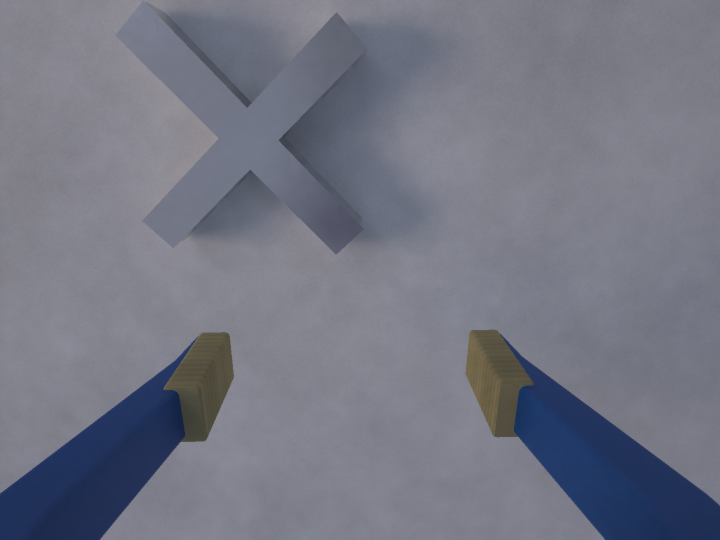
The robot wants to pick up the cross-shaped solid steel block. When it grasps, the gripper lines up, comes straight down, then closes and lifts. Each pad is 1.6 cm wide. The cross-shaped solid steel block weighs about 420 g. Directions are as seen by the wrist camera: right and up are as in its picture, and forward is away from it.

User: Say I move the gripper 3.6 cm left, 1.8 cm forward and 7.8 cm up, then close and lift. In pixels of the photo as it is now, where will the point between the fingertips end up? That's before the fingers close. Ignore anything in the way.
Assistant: [259, 144]

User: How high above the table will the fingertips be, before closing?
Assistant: 0.7 cm

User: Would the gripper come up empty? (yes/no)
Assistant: no

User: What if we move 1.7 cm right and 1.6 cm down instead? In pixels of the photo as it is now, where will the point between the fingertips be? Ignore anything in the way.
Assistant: [400, 399]

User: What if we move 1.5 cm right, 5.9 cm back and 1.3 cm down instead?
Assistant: [414, 469]
